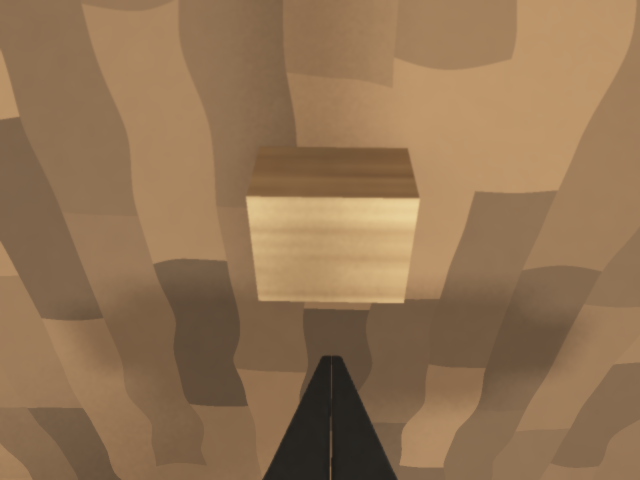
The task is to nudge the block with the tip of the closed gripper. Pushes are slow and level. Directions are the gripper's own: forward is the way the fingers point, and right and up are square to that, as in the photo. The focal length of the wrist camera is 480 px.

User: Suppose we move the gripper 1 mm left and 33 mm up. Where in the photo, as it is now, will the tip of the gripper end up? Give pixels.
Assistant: (328, 266)

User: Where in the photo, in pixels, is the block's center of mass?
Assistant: (332, 225)

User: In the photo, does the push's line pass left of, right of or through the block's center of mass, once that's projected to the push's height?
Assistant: Through it

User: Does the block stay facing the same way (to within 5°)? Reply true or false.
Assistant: true

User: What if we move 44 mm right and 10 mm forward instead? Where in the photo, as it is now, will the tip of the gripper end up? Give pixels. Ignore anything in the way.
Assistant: (498, 333)
